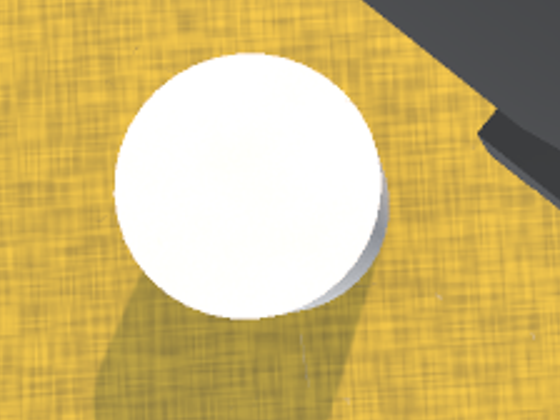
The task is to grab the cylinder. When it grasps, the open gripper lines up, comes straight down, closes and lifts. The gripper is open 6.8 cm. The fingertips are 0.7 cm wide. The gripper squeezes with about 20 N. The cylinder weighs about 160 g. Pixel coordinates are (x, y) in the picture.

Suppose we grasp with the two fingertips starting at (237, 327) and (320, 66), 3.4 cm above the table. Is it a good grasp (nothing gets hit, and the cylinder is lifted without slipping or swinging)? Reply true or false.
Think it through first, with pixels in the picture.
Way in: clear.
The fingers overlap it by 3.0 cm from their tips.
Width at the pads: 5.8 cm
Once gripped, the pads press on it head-on.
Weight: about 160 g
Center of mass: (268, 196), 0.3 cm horizontally from the middle of where it's gripped
The pads can hold that.
Answer: true
